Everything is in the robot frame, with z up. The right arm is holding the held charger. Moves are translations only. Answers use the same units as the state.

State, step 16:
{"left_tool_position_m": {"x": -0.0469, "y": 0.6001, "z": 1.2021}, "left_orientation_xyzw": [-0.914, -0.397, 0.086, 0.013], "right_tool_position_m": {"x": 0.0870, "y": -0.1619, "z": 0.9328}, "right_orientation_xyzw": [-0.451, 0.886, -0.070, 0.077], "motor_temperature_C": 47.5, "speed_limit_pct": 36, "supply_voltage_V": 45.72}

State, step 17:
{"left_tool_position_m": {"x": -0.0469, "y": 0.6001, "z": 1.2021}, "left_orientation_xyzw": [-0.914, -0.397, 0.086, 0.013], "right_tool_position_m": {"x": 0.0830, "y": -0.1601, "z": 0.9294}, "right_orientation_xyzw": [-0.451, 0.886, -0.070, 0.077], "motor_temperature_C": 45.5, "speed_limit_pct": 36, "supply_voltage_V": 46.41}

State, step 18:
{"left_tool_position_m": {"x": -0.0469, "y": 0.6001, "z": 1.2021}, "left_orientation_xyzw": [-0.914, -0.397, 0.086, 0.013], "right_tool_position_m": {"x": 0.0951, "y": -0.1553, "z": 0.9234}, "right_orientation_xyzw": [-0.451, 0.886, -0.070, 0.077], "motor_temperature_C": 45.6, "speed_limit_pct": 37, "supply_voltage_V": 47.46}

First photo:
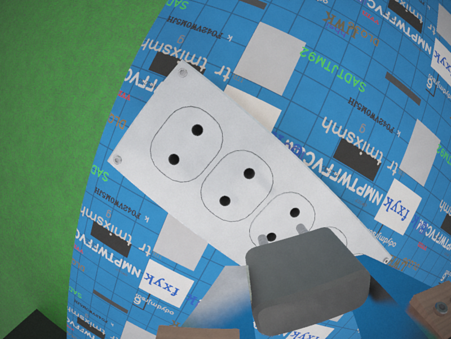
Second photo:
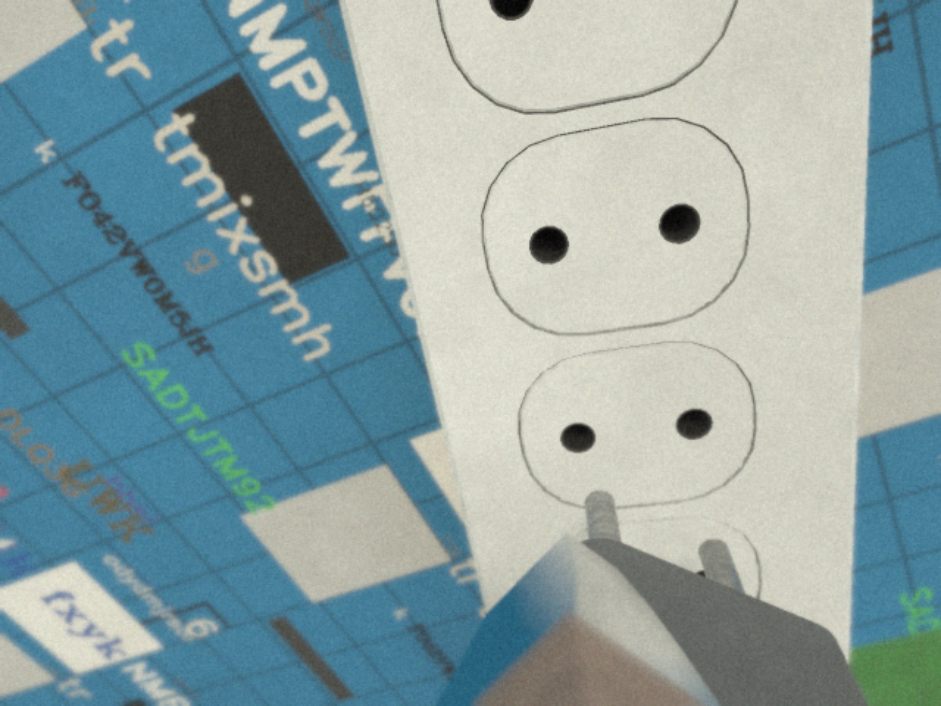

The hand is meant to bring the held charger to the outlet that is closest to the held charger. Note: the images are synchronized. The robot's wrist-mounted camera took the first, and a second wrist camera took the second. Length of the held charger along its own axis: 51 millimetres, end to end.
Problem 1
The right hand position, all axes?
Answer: {"x": 0.0951, "y": -0.1553, "z": 0.9234}

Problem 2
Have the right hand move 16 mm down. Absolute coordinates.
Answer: {"x": 0.0951, "y": -0.1553, "z": 0.9074}
